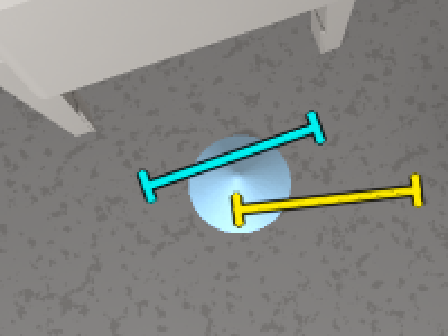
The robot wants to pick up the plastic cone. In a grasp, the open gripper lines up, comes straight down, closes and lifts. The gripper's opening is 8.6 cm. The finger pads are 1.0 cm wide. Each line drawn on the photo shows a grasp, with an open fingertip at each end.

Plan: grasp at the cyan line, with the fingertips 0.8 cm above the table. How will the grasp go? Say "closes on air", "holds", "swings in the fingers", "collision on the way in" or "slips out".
slips out
